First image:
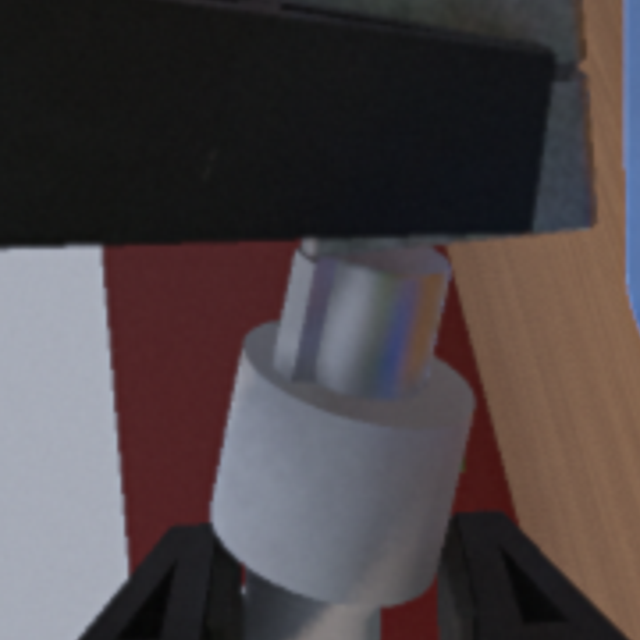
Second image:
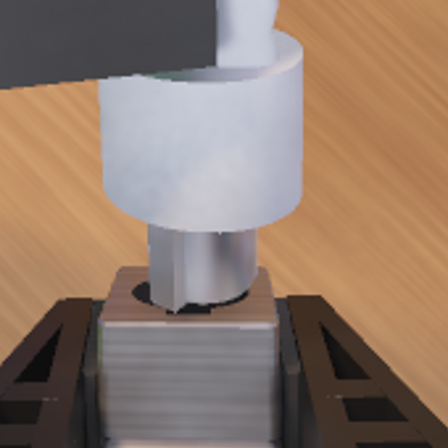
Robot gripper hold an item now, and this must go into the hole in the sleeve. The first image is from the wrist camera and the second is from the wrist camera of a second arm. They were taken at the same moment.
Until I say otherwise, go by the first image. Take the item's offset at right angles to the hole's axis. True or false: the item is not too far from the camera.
False
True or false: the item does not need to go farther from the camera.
True
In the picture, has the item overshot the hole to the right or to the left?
It has overshot to the left.
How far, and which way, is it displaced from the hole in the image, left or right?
5.5 mm left
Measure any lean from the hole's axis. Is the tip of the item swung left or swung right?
It's swung right.
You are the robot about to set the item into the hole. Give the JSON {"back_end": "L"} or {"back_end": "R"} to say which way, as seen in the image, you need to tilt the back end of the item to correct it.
{"back_end": "R"}
